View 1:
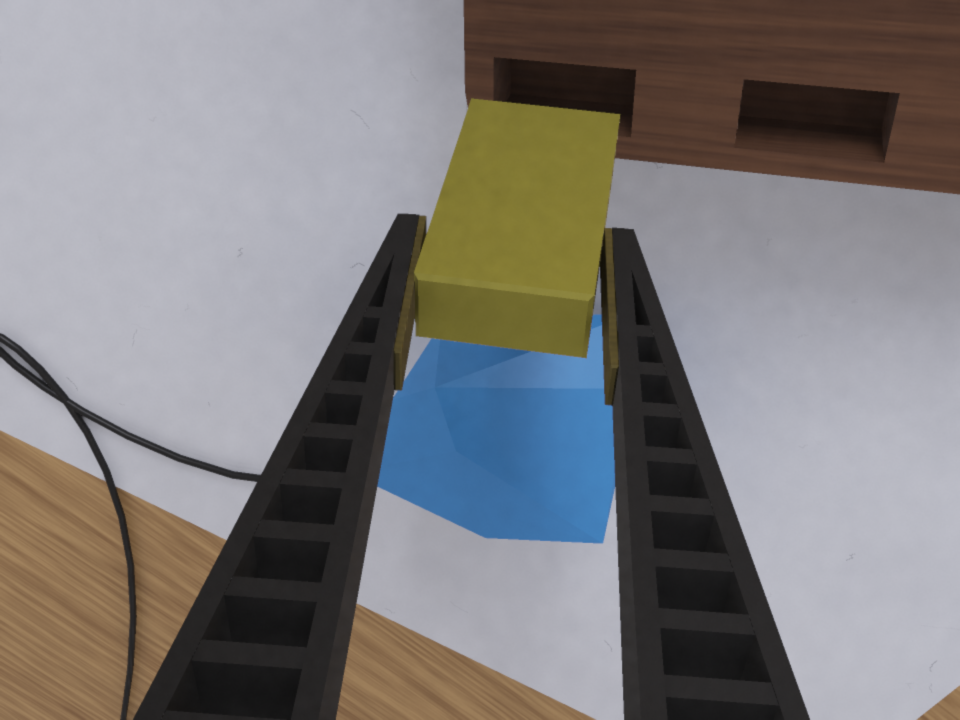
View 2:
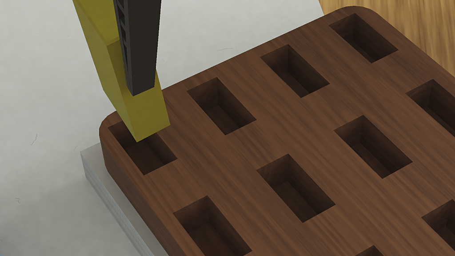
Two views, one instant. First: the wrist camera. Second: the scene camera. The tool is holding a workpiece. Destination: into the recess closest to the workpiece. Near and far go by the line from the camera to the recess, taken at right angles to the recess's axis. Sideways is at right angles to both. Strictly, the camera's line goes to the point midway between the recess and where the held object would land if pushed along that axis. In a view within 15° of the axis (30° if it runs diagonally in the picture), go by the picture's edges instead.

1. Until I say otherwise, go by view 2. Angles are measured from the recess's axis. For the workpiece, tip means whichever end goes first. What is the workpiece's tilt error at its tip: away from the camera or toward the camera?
The tip is off by 7.1° away from the camera.
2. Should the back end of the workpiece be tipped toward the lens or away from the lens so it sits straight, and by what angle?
Away from the lens, 7.1°
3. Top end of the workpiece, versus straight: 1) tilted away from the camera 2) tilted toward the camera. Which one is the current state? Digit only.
2
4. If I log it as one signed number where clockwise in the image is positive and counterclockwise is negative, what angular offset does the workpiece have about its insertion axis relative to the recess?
3.1°
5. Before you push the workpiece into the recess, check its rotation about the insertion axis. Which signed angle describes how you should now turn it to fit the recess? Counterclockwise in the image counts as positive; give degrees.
+3.1°
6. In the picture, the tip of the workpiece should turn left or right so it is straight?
left
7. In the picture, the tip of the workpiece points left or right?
right
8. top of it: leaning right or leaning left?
left
